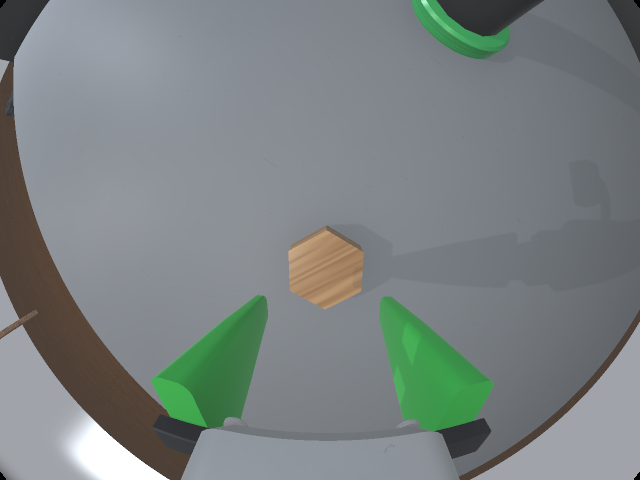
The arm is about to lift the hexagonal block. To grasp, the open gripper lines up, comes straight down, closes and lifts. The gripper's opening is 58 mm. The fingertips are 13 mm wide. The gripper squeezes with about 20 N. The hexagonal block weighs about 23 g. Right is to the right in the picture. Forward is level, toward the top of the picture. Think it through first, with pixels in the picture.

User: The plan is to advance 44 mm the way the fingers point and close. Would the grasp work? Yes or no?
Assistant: Open fingertips: [281, 276] and [366, 276]
Their height above the table: 15 mm
Way in: clear.
The fingers overlap it by 4 mm from their tips.
Width at the pads: 47 mm
Once gripped, the pads press on it head-on.
Weight: about 23 g
Center of mass: [325, 267], 5 mm horizontally from the middle of where it's gripped
The pads can hold that.
Answer: Yes
